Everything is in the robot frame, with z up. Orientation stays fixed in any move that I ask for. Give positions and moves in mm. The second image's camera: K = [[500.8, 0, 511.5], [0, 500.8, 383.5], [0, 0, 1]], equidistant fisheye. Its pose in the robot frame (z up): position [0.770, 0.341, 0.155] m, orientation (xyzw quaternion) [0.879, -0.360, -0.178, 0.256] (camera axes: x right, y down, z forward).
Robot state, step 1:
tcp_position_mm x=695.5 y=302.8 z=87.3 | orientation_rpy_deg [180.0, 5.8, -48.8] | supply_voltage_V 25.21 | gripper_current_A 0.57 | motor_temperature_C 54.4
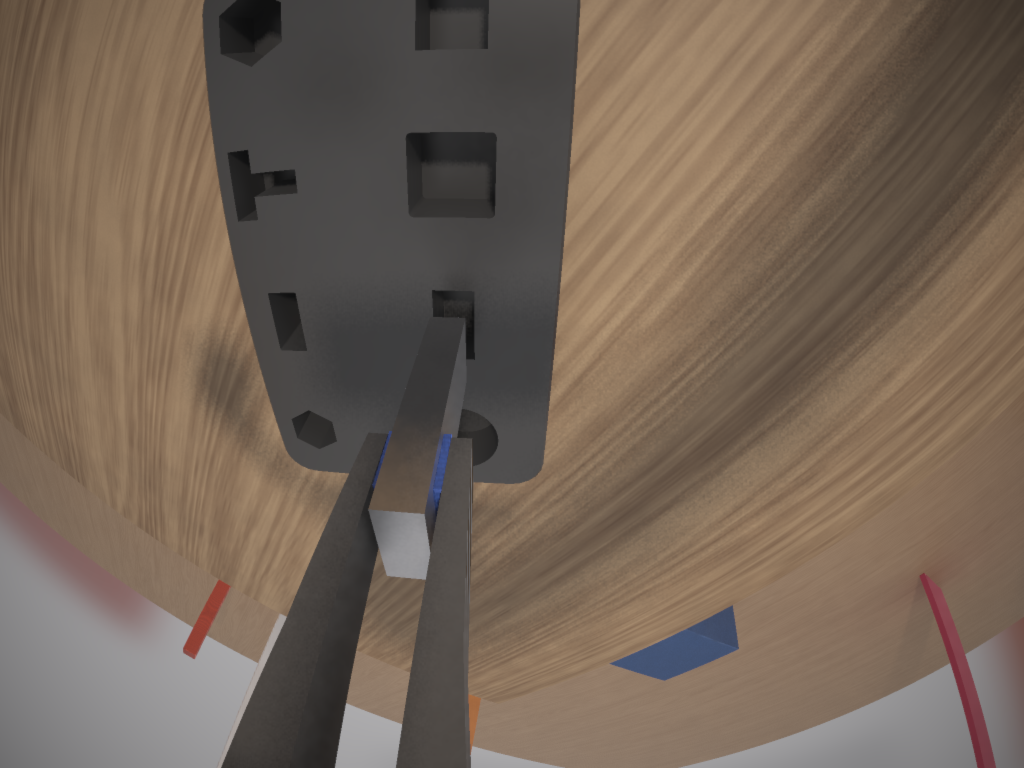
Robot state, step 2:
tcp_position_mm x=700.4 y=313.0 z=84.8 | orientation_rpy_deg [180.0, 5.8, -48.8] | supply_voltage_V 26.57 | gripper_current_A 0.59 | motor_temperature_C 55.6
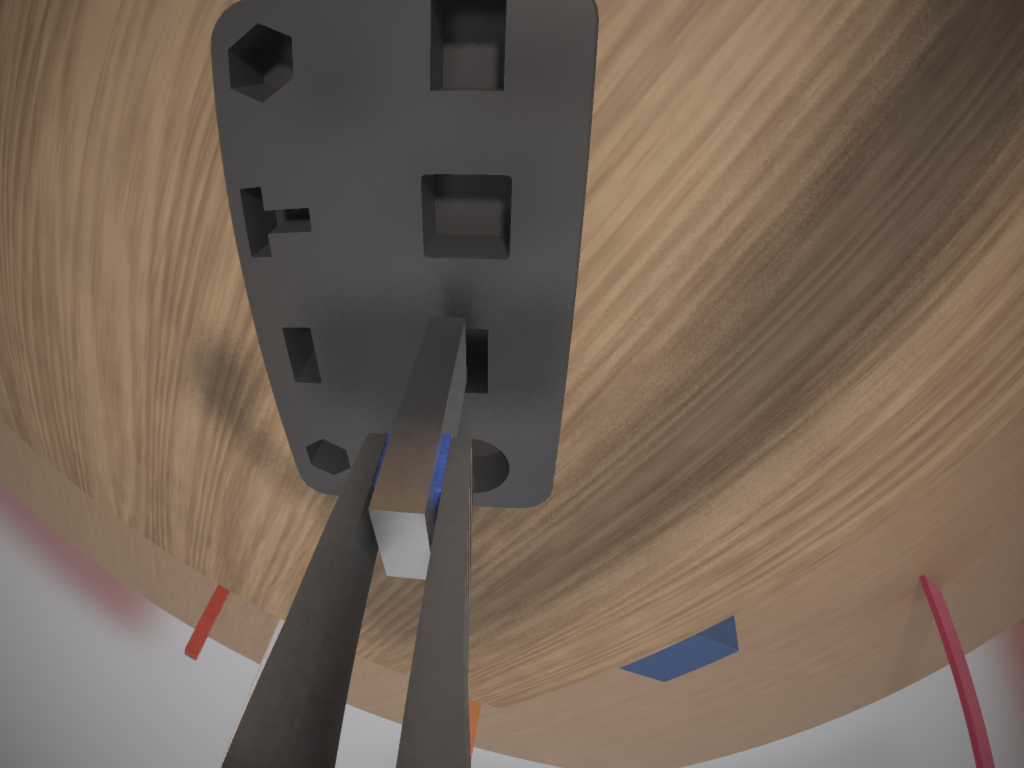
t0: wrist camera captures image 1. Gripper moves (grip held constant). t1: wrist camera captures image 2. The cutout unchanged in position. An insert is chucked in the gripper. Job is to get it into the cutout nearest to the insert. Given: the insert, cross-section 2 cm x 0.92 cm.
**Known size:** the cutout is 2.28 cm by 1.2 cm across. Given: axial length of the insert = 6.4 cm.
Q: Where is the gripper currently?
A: x=700.4 y=313.0 z=84.8
